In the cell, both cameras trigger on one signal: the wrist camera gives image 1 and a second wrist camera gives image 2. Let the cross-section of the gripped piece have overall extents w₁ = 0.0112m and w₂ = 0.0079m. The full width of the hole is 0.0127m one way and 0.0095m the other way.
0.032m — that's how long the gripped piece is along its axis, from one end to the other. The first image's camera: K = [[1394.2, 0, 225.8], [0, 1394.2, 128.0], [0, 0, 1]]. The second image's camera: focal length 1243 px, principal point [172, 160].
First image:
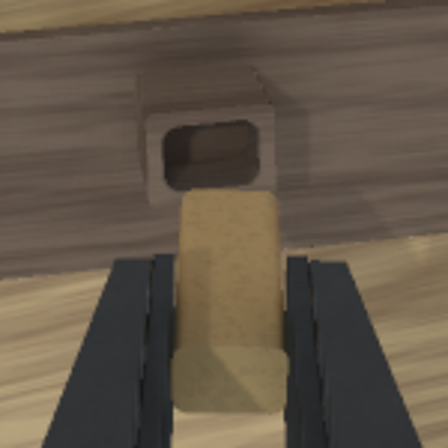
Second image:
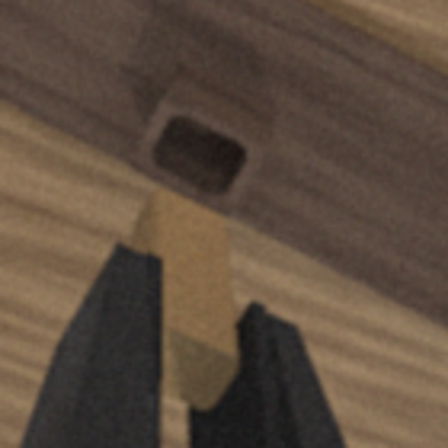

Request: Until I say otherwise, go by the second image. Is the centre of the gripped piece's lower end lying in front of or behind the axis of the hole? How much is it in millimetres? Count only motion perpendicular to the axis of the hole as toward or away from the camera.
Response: behind, 1.4 mm

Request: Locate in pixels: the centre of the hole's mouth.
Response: [198, 156]

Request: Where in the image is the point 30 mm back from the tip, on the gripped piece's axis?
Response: [181, 355]

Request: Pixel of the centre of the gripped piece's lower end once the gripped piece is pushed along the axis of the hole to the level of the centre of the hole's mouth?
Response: [200, 166]

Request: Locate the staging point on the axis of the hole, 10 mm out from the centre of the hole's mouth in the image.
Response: [188, 183]

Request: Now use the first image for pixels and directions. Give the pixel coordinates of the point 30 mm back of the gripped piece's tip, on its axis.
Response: [229, 367]

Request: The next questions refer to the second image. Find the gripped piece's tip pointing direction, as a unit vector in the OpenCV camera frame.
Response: [0.00, -0.43, 0.90]

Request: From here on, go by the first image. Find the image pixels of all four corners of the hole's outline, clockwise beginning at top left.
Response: [162, 128], [258, 119], [260, 184], [165, 194]

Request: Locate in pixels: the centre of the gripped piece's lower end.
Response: [229, 219]

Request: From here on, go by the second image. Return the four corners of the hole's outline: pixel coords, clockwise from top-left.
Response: [173, 109], [251, 149], [222, 201], [145, 162]

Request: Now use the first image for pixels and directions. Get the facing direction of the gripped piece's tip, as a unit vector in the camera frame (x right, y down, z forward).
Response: [0.00, -0.43, 0.90]

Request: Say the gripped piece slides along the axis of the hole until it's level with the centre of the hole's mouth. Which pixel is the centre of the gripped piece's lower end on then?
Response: [203, 148]

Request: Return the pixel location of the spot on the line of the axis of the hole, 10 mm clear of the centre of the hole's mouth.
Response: [223, 190]

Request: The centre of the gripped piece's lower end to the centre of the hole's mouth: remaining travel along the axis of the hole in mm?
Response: 20.5 mm

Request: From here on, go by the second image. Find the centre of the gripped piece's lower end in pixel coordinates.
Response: [179, 226]

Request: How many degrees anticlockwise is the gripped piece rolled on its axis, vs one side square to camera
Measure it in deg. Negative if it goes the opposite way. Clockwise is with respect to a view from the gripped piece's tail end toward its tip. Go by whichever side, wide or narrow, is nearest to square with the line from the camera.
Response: -29

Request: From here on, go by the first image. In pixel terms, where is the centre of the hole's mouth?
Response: [211, 157]

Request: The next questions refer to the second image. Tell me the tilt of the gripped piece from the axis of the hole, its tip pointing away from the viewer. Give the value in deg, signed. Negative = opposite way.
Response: 0

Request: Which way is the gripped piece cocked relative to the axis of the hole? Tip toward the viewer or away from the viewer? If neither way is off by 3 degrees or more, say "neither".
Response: neither

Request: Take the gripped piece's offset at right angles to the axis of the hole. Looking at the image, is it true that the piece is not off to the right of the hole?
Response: No

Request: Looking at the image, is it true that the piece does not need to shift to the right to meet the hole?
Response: Yes

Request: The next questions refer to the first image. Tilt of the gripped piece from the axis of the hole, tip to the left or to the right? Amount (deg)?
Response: right, 9 degrees

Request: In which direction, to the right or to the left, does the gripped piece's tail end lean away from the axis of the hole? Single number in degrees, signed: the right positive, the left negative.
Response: -9

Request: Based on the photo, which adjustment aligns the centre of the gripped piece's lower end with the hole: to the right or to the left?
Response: right

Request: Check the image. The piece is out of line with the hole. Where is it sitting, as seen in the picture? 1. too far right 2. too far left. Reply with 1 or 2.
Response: 2
